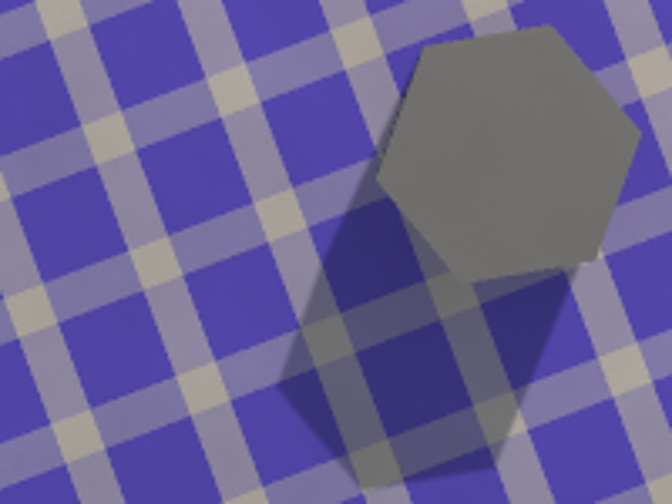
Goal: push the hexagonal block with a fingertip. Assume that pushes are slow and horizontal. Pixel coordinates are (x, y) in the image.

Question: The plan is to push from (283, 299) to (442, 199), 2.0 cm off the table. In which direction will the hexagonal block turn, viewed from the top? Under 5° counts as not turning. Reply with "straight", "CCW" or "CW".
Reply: straight
